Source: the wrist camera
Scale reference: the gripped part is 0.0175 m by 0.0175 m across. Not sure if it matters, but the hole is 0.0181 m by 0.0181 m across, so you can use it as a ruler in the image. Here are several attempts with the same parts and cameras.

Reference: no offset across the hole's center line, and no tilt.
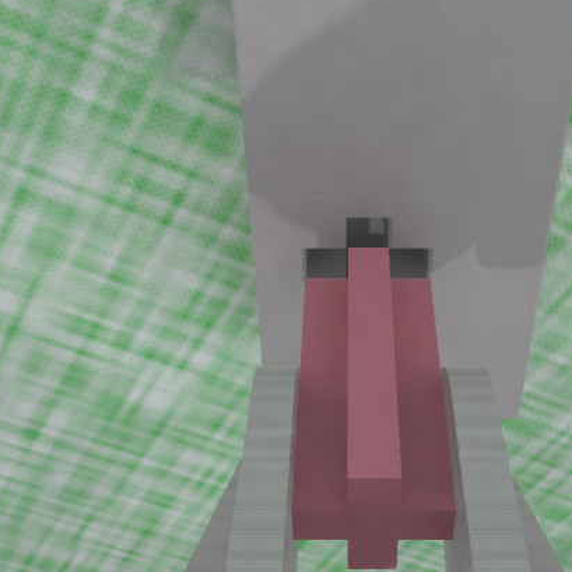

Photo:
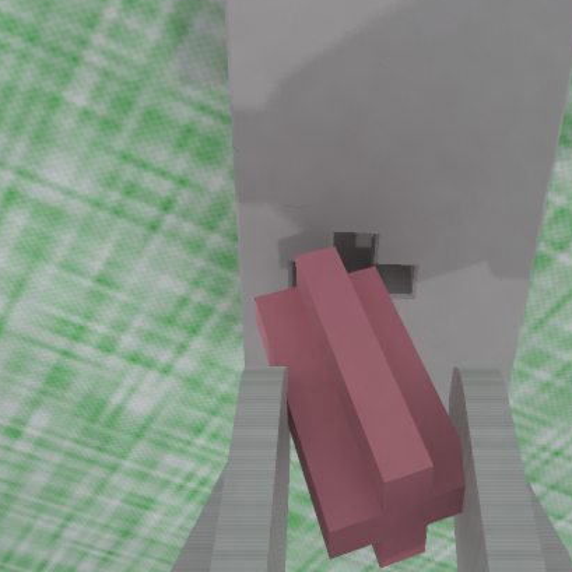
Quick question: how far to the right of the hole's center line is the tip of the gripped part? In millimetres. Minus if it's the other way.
-5.1

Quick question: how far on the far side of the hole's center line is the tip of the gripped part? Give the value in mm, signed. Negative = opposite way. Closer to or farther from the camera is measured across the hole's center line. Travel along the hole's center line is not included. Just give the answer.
-2.2

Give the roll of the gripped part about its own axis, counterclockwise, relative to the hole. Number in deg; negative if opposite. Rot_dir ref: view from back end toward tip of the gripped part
2
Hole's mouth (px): (352, 280)

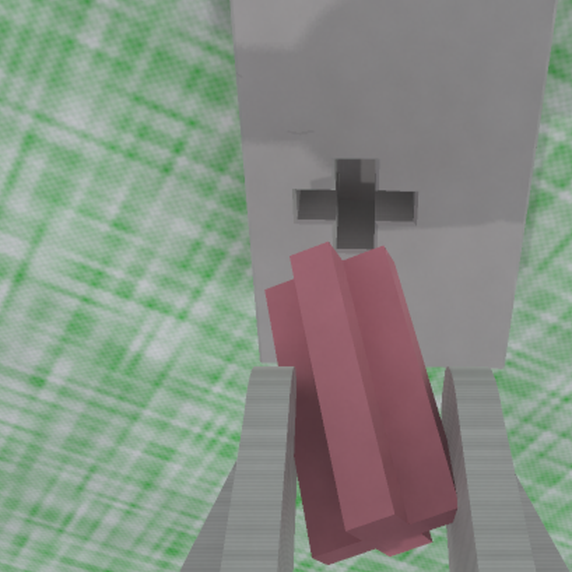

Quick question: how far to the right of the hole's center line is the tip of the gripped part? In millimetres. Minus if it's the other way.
-3.1

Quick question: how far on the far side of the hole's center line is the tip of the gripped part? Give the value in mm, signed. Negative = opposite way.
0.2

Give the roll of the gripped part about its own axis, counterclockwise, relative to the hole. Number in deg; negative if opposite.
20
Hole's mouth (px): (355, 207)

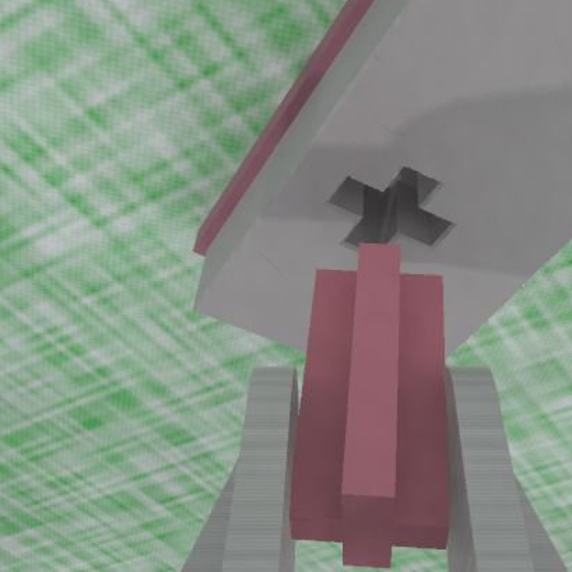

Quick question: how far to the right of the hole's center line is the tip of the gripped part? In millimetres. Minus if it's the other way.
-1.6

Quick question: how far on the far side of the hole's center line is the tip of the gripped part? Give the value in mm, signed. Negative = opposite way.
3.0

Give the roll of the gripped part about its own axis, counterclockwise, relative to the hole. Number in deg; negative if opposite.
29
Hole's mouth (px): (390, 215)

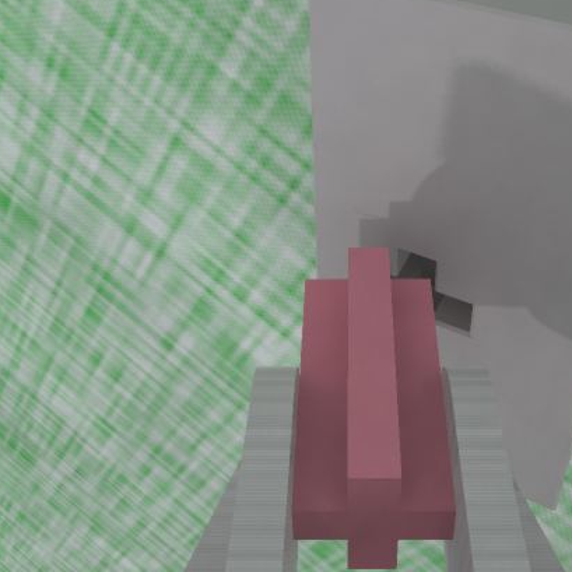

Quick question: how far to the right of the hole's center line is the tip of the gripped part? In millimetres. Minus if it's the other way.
-6.2

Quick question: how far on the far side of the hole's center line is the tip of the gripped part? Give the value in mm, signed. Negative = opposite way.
-4.3

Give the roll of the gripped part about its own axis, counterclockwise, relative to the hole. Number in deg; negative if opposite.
0
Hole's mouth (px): (413, 300)

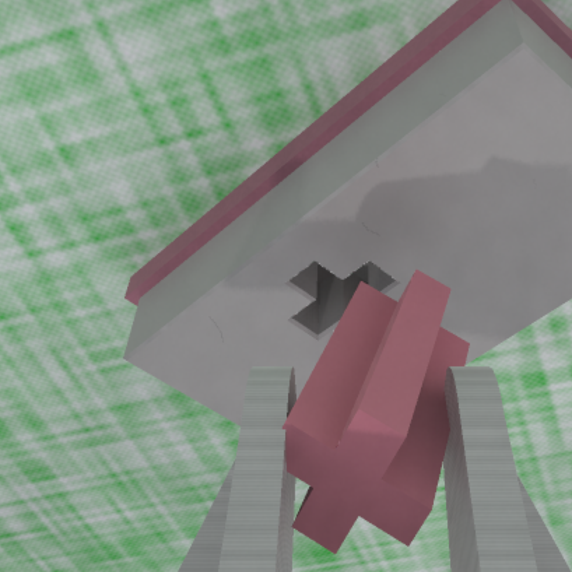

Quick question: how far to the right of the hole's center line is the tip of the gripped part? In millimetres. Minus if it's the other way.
9.6

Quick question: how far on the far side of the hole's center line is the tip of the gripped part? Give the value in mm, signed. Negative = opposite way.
-8.2

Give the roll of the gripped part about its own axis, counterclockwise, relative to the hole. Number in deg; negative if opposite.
22
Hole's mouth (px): (342, 301)

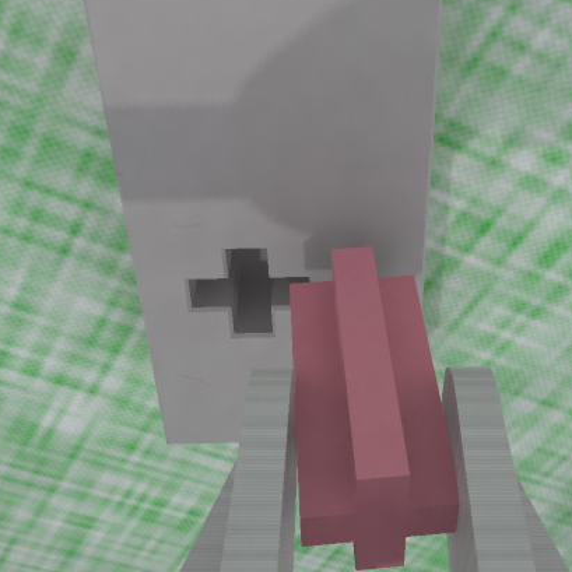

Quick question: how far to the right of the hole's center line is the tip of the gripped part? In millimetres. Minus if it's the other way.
14.9

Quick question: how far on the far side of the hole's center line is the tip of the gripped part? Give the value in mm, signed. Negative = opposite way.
-6.4

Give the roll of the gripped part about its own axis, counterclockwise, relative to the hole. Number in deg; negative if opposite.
0
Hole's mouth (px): (249, 294)

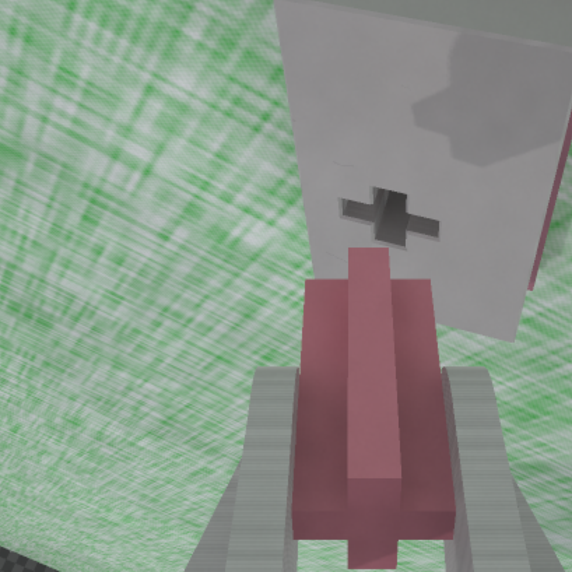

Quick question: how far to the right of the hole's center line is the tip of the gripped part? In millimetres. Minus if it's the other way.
0.2

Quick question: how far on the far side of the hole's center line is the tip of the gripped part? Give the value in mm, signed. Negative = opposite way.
-21.0

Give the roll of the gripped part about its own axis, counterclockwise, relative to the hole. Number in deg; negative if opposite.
0
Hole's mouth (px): (389, 219)
